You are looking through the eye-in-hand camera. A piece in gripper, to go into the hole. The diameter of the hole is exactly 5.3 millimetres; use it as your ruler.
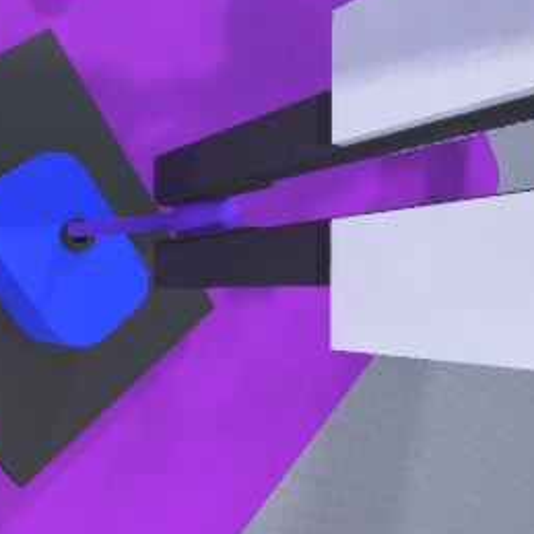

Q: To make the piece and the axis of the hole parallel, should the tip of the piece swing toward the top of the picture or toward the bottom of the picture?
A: down
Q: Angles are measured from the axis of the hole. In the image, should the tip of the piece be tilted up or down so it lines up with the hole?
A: down
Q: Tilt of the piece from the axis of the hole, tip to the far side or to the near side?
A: near side
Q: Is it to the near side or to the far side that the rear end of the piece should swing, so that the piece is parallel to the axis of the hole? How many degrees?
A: near side, 14°
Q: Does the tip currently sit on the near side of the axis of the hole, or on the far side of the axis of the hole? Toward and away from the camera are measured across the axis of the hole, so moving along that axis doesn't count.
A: near side
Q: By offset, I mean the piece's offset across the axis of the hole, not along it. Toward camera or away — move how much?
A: 2.3 mm away from the camera.
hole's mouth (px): (80, 235)
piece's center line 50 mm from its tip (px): (197, 219)
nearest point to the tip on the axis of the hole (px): (81, 234)
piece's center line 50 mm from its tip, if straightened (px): (157, 210)
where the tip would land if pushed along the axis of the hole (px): (72, 230)
